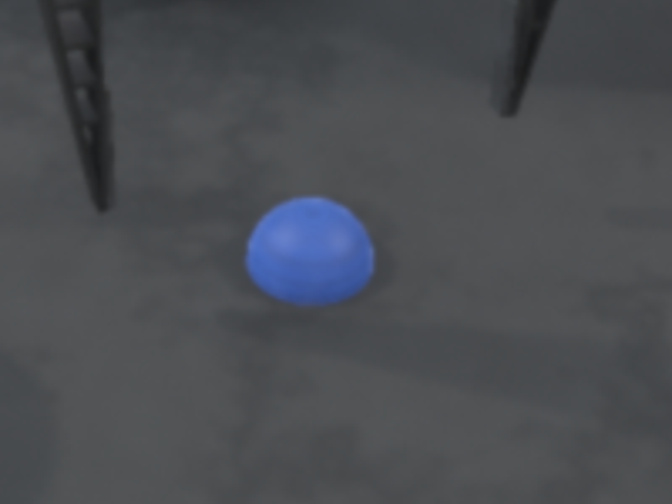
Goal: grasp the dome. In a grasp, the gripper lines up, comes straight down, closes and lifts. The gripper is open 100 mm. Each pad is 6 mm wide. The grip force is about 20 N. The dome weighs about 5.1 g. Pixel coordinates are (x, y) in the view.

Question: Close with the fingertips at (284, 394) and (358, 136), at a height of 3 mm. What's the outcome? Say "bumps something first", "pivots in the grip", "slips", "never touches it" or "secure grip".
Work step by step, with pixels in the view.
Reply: Way in: clear.
The fingers overlap it by 13 mm from their tips.
Width at the pads: 30 mm
Once gripped, the pads press on it about 15° from head-on.
Weight: about 5.1 g
Center of mass: (310, 243), 4 mm horizontally from the middle of where it's gripped
The pads can hold that.
Answer: secure grip
